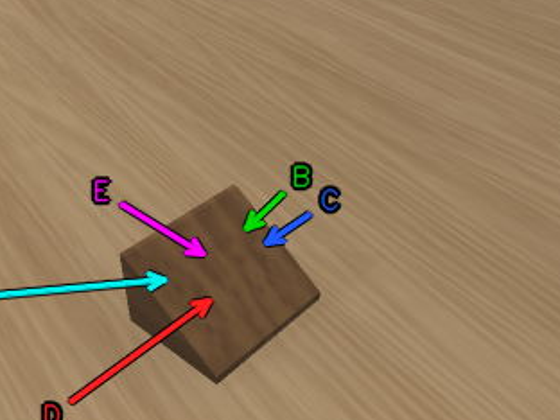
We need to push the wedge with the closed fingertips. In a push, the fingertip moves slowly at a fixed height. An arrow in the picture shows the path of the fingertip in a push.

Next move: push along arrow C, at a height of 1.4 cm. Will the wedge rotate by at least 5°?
No
